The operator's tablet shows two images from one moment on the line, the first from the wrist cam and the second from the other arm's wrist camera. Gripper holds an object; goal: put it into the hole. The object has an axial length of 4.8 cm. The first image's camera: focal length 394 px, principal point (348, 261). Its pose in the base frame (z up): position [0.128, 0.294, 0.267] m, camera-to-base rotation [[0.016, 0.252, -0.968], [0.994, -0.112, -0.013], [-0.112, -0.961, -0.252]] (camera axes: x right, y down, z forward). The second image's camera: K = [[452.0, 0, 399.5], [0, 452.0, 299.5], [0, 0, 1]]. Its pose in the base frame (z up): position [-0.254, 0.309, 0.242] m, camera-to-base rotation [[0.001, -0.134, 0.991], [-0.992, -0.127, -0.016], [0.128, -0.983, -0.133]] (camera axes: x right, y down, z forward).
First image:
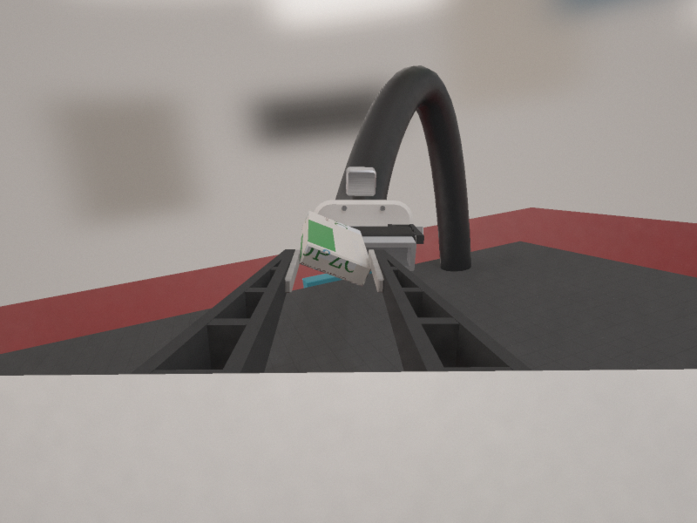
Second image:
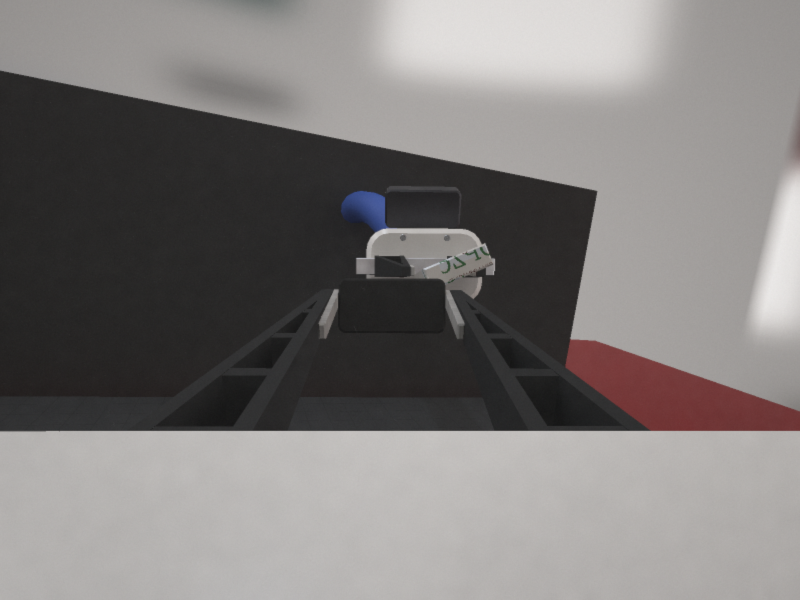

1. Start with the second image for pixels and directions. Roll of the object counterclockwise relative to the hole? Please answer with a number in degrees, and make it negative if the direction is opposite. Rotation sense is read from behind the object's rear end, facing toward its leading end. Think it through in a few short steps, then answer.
Across its leading end, its midline runs from (455, 257) to (462, 275)
Matched to the hole, that would run from (458, 256) to (458, 276)
So it's rolled about 23° clockwise
So: -23

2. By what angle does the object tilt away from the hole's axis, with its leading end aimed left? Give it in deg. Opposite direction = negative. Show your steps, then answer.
Leading end at (458, 266)
30 mm back along its center line: (446, 272)
If it were straight, that would be at (449, 272)
The difference has a component of 3.1 px left
At about 2.1 px/mm, that's 3.1 / 2.1 = 1.5 mm
Its rear end leans asin(1.5 / 30) = 3° that way, so its leading end points right
So: -3

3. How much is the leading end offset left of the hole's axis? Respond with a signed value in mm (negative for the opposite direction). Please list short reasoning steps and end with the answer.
Leading end at (458, 266), hole at (391, 305)
Gap along the axis ≈ 1.0 mm
Pushed straight in, it lands at (459, 266)
Its miss has a component of 67.3 px right
Scale that way ≈ 2.47 px/mm
Offset = 67.3 / 2.47 = 27.2 mm
So: -27.2

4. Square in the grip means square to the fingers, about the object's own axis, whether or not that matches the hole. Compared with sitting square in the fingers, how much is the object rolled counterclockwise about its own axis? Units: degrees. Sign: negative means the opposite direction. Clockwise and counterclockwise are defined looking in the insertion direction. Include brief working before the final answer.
Across its leading end, its midline runs from (455, 257) to (462, 275)
Square in the fingers, that would run from (458, 256) to (458, 276)
So it's rolled about 23° clockwise
So: -23

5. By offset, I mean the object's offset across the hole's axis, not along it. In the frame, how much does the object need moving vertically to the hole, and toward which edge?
16.0 mm, toward the bottom edge

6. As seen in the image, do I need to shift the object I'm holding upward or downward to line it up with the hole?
downward

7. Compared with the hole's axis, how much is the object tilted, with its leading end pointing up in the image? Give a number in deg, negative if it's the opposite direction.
0

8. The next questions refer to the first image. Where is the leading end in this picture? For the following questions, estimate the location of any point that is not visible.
(331, 228)

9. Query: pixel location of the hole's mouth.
(382, 257)

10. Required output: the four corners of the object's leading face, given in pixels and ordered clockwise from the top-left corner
(309, 212), (358, 231), (351, 244), (304, 226)

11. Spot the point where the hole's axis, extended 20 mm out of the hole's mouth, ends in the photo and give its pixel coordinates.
(387, 273)

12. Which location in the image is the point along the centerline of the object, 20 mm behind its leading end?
(333, 242)

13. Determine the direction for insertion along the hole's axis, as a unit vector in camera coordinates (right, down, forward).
[-0.03, -0.39, 0.92]

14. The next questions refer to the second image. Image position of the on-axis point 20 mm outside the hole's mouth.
(391, 305)

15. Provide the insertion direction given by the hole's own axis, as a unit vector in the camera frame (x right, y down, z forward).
[0.02, -0.01, -1.00]

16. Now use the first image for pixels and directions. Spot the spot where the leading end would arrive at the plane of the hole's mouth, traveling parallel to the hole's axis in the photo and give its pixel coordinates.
(331, 228)

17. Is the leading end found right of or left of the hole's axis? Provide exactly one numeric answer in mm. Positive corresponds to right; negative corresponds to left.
-24.2

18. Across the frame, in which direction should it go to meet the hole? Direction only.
right
